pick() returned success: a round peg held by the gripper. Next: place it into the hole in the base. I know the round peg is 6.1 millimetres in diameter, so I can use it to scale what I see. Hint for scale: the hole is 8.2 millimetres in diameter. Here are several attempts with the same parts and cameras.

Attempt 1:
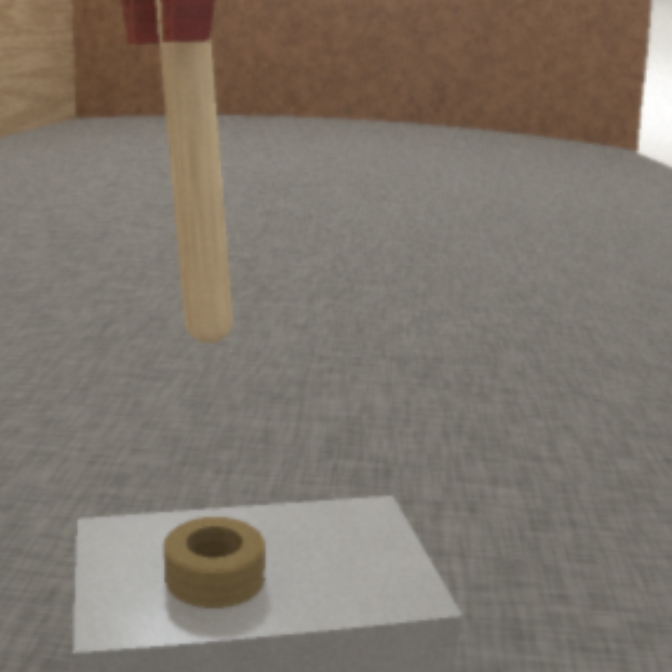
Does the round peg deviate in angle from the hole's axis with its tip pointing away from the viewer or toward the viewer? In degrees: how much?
Toward, 7°
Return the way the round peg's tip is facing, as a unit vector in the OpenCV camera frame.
[0.07, 0.90, 0.43]

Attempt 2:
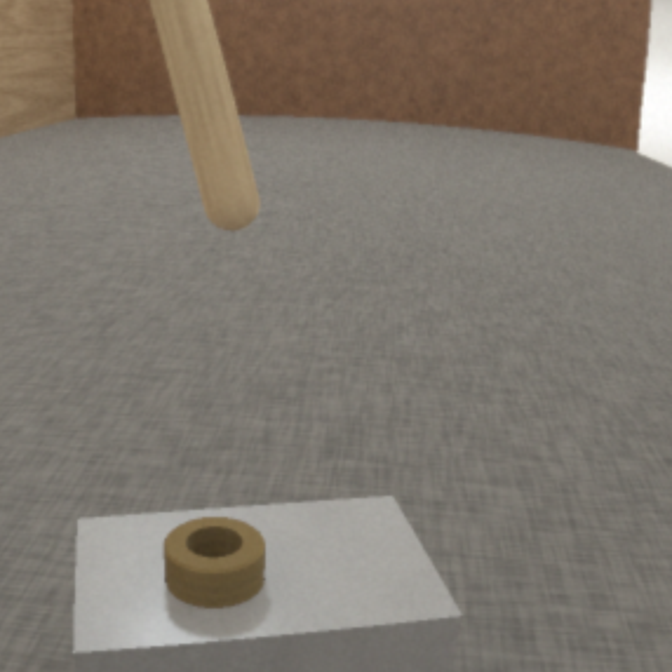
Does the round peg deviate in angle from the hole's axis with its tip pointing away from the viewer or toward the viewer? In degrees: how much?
Toward, 14°
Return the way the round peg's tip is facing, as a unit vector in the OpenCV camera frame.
[0.24, 0.92, 0.31]

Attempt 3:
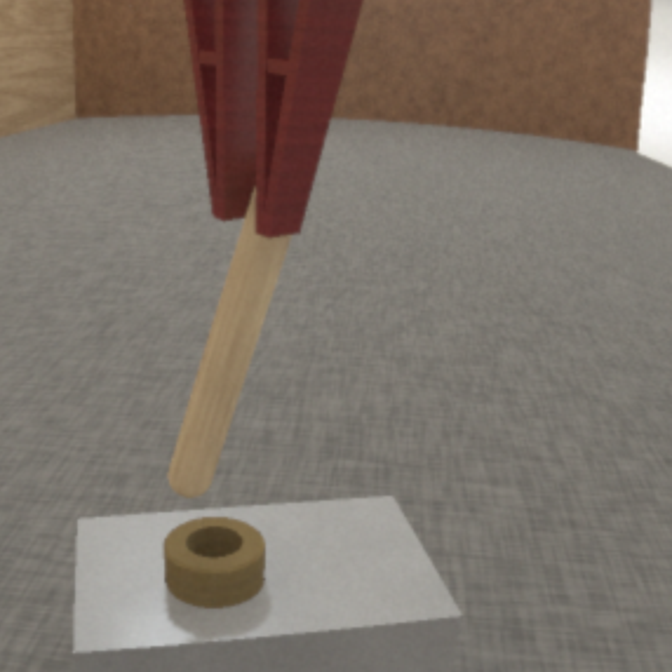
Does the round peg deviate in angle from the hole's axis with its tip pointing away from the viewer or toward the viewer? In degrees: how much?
Toward, 2°
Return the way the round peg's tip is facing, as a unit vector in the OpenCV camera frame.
[-0.29, 0.83, 0.47]
